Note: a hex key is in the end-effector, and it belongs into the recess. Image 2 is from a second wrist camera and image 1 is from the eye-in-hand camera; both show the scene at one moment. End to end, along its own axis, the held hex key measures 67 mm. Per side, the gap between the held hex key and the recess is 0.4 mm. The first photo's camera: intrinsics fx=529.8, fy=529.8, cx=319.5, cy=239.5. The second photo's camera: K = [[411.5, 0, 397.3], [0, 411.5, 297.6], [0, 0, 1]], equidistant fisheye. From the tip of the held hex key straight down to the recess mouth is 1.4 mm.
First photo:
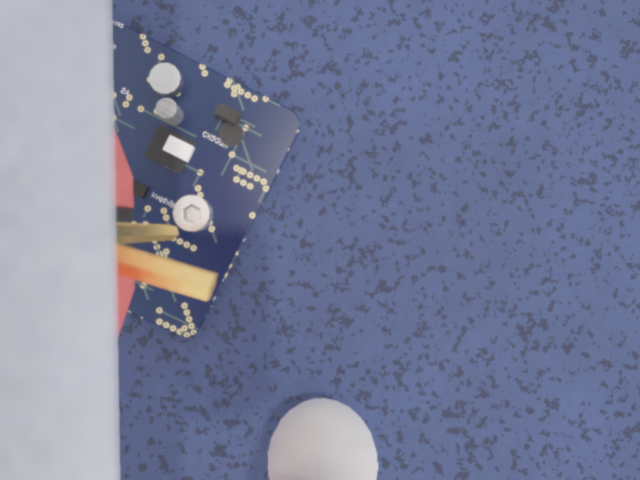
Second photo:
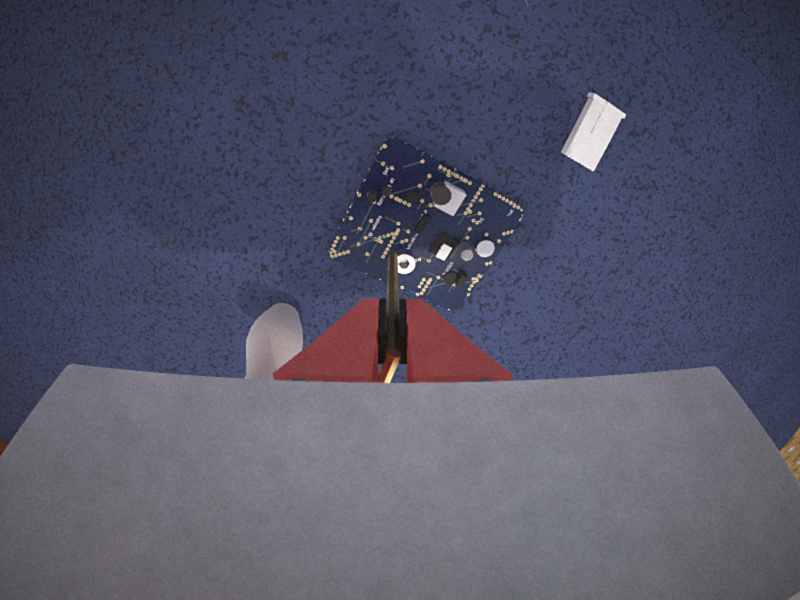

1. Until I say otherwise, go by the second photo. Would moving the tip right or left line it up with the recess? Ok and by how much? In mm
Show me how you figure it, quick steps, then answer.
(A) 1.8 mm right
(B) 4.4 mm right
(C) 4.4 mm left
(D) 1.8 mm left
Tip at [392, 255], recess at [404, 264]
Gap along the axis ≈ 1.4 mm
Pushed straight in, it lands at [392, 254]
Its miss has a component of 10.8 px left
Scale that way ≈ 2.45 px/mm
Offset = 10.8 / 2.45 = 4.4 mm
=> B
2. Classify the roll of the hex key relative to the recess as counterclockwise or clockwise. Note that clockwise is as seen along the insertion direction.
counterclockwise
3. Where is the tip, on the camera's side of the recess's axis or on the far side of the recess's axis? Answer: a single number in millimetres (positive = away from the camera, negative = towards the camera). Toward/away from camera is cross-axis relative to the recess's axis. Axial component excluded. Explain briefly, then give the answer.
Tip at [392, 255], recess at [404, 264]
Gap along the axis ≈ 1.4 mm
Pushed straight in, it lands at [392, 254]
Its miss has a component of 10.6 px towards the camera
Scale that way ≈ 2.18 px/mm
Offset = 10.6 / 2.18 = 4.9 mm
=> -4.9
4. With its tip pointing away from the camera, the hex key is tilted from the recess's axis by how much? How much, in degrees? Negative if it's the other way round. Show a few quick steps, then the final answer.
If it were straight, the hex key would be seen about 26° from end-on
It's seen about 25° from end-on
Its rear end leans 26 - 25 = 1° towards the camera, so its tip points away from the camera
=> 1
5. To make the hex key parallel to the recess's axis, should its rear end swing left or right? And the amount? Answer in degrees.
right, 1°
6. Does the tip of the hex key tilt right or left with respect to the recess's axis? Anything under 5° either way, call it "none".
none
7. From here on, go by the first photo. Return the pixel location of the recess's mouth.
[191, 213]
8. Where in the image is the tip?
[171, 232]
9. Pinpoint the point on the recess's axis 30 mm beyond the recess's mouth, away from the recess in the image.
[159, 205]
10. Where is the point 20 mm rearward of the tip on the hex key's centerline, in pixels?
[146, 232]
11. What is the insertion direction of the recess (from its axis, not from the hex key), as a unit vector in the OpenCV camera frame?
[-0.04, 0.00, 1.00]
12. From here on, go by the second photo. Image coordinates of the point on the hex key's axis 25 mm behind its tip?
[392, 286]
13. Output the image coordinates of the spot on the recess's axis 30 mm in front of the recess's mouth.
[407, 303]
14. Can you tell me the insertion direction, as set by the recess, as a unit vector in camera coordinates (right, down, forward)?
[-0.02, -0.53, 0.85]
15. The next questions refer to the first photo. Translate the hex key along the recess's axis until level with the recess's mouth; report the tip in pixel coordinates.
[172, 232]
